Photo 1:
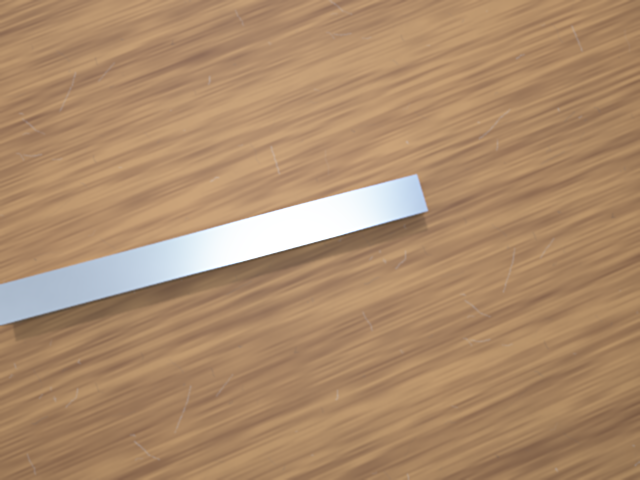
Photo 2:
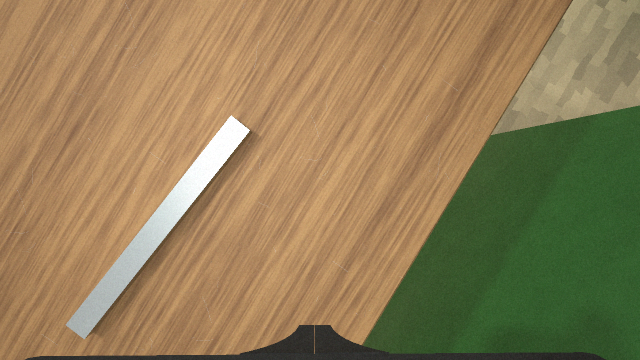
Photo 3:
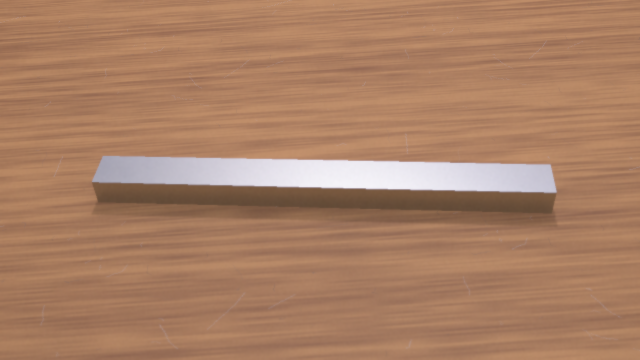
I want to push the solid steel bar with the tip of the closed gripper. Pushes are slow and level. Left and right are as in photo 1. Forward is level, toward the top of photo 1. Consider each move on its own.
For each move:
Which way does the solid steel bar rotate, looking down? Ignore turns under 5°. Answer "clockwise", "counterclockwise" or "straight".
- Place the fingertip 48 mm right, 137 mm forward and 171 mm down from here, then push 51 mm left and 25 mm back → straight
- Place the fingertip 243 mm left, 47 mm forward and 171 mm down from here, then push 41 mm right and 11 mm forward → straight
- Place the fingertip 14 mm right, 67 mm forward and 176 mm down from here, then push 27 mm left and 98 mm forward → counterclockwise
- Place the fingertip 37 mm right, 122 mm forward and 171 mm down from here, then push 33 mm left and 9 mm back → straight
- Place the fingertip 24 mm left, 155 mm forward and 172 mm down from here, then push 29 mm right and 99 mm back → clockwise
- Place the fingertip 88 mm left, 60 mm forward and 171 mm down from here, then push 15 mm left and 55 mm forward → counterclockwise
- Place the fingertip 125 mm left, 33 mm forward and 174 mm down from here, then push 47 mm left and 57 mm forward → clockwise
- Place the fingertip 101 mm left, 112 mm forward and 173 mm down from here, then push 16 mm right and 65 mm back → clockwise
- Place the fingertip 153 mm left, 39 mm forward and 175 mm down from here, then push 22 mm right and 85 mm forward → clockwise
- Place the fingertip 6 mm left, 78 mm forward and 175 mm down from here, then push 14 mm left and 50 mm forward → counterclockwise
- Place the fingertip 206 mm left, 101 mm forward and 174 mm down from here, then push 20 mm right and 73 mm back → counterclockwise
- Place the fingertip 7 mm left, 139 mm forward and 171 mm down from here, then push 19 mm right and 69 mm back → clockwise
